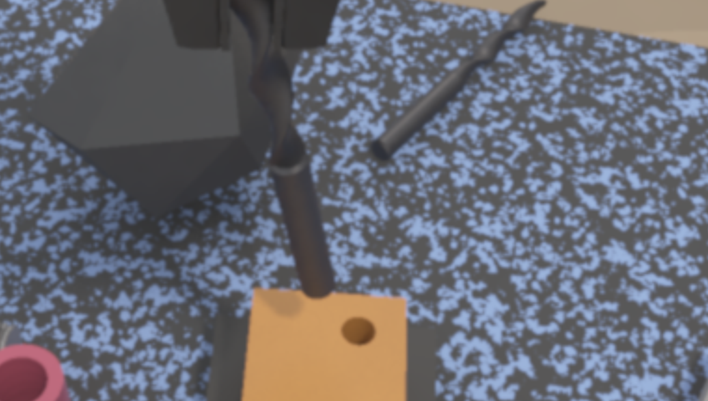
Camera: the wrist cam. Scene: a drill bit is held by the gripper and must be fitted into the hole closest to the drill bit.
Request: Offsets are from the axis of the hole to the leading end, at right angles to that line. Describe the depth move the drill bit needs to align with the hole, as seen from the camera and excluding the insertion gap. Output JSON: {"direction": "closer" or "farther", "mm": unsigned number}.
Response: {"direction": "farther", "mm": 3.5}
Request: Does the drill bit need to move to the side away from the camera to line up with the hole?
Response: Yes
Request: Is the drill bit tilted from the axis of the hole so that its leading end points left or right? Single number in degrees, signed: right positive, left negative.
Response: 11
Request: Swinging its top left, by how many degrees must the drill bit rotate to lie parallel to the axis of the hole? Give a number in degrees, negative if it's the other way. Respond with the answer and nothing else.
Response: -11
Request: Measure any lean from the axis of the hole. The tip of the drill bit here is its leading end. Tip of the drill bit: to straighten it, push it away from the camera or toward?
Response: Toward
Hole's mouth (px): (358, 331)
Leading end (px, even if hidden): (318, 287)
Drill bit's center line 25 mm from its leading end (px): (296, 194)
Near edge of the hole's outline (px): (357, 345)
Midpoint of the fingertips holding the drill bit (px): (251, 36)
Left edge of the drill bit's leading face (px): (304, 287)
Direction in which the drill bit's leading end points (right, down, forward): [0.19, 0.53, 0.82]
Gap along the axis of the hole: 17.2 mm
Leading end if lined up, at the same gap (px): (366, 276)
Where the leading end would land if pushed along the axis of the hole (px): (314, 341)
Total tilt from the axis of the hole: 11°
